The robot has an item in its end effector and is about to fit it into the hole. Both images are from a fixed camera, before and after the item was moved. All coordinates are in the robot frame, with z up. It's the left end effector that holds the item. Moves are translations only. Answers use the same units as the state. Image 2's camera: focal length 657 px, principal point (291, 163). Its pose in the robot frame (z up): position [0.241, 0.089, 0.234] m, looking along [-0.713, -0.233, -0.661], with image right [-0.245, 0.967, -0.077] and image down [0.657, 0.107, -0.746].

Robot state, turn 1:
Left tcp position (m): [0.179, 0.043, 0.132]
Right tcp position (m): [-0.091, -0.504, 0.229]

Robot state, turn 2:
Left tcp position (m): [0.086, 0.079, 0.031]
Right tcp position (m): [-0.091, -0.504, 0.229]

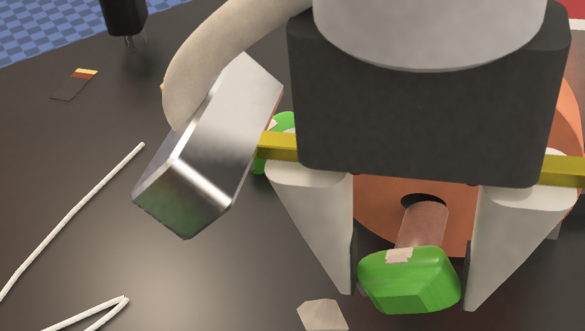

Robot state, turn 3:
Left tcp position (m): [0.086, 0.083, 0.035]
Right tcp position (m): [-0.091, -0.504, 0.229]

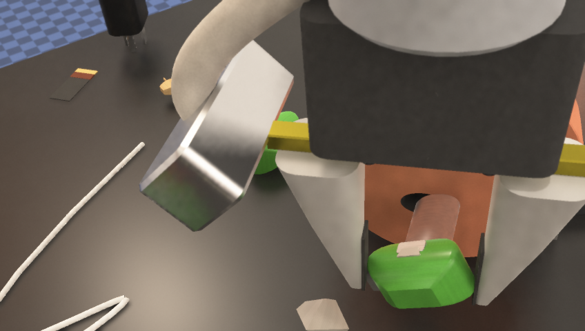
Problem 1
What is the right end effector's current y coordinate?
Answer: -0.504 m
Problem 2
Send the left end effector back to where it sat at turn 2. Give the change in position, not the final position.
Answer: [0.000, -0.004, -0.004]
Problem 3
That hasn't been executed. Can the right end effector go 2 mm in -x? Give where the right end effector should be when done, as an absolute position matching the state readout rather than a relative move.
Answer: [-0.093, -0.504, 0.229]
